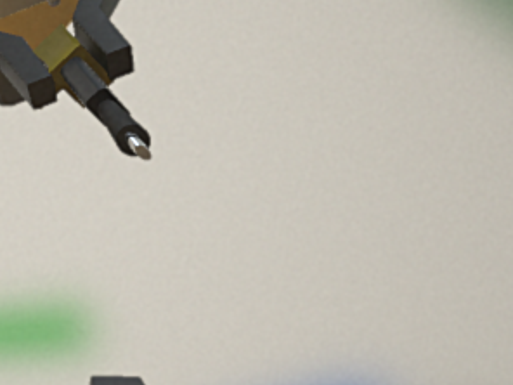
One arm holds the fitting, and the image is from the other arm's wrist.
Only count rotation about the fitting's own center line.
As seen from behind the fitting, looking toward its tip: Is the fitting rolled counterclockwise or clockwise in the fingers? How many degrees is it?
clockwise, 27°
